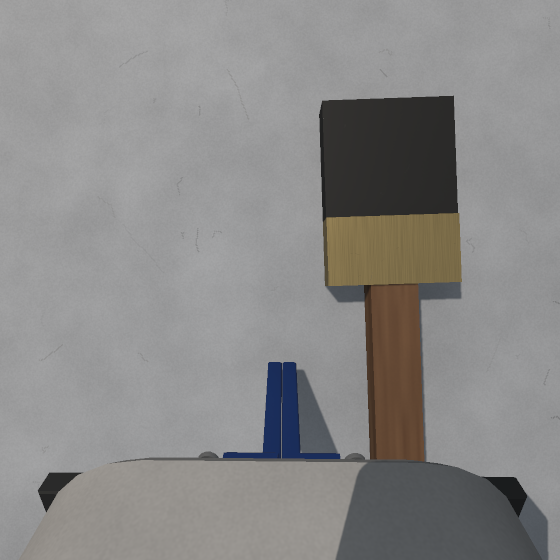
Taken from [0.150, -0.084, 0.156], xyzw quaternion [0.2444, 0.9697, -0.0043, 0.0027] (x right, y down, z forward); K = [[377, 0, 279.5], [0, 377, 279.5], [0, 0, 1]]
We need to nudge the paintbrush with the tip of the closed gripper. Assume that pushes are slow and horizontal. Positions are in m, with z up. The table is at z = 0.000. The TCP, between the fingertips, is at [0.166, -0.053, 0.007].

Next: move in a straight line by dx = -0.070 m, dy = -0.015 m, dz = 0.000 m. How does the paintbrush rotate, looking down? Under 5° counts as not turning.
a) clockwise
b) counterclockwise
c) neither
c
